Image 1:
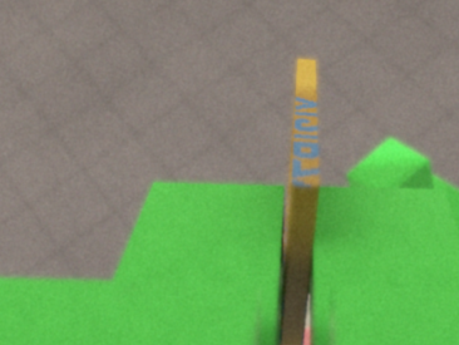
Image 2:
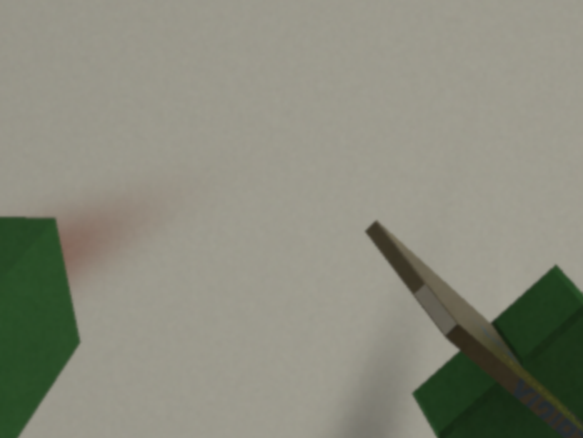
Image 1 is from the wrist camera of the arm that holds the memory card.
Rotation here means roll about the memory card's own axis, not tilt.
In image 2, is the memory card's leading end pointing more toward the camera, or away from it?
Toward

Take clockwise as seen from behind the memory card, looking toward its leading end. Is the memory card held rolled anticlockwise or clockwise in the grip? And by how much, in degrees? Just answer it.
3 degrees clockwise

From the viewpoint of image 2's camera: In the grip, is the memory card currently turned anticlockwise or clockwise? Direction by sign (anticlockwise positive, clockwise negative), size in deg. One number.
3

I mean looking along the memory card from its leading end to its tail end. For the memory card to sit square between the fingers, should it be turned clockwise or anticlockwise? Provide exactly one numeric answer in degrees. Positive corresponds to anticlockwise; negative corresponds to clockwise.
-3
